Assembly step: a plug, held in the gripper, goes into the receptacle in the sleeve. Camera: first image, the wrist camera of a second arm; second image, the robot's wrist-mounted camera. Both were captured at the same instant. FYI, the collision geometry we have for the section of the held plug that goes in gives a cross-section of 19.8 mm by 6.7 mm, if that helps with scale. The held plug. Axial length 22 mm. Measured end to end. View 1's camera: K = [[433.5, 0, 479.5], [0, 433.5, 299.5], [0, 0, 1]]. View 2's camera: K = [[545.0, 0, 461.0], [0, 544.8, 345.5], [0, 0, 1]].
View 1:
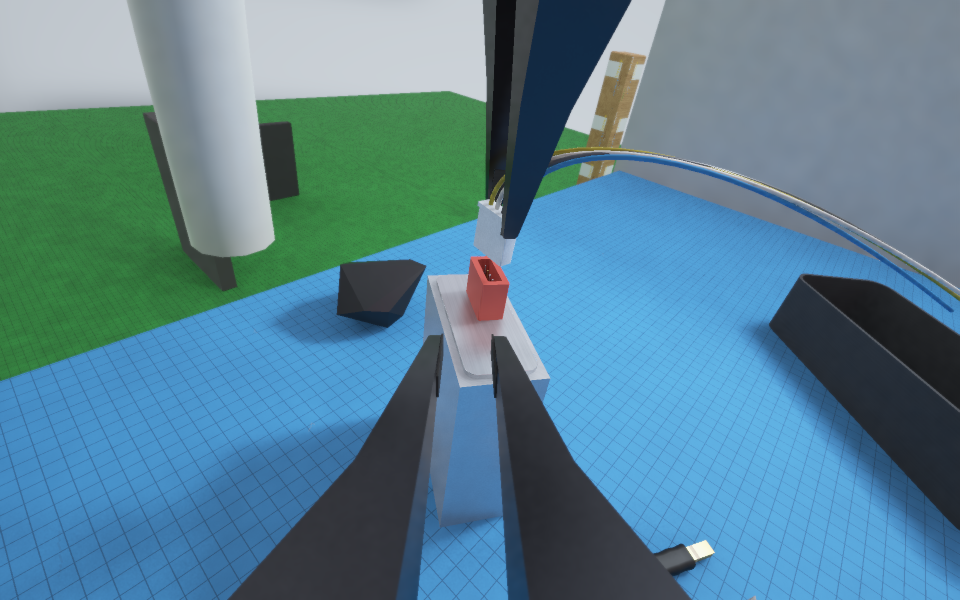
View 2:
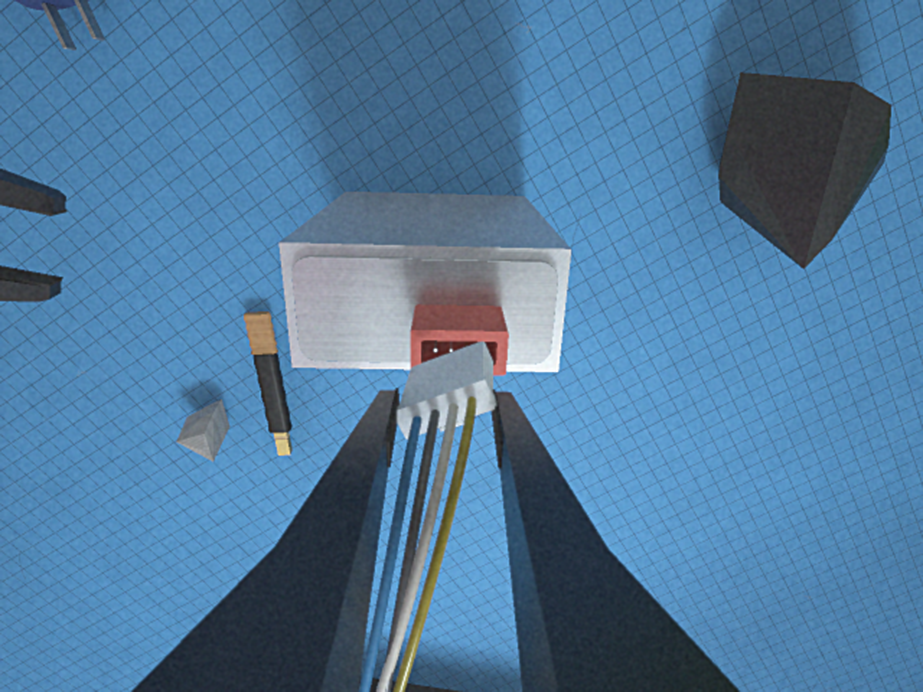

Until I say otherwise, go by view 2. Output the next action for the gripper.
Swing the plug's rear end 4.2° right, pivoting on its leading end. Roll it 24.6° clockwise, as seen from its rear end. Move the plug 2 mm right and 1 mm to the far side. Then guide it straight in.

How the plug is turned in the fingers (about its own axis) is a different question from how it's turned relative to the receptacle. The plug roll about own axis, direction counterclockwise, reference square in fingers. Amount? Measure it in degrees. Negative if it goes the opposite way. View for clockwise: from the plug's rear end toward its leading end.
24.6
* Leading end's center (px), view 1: (491, 254)
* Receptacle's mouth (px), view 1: (489, 269)
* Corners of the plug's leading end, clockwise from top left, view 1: (472, 245), (483, 242), (511, 263), (499, 267)
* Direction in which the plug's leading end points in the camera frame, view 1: [-0.15, 0.77, 0.62]
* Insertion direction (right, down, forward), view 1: [-0.13, 0.82, 0.56]
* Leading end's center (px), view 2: (451, 365)
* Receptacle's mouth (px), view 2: (459, 353)
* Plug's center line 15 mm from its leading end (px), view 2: (447, 394)
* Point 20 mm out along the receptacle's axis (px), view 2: (460, 388)
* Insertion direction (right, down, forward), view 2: [-0.02, -0.40, 0.92]
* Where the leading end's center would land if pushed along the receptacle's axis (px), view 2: (451, 349)
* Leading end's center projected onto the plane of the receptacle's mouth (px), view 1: (488, 272)

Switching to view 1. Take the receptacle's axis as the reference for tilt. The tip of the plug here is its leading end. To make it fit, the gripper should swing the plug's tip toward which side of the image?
Right

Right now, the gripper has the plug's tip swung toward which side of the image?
Left
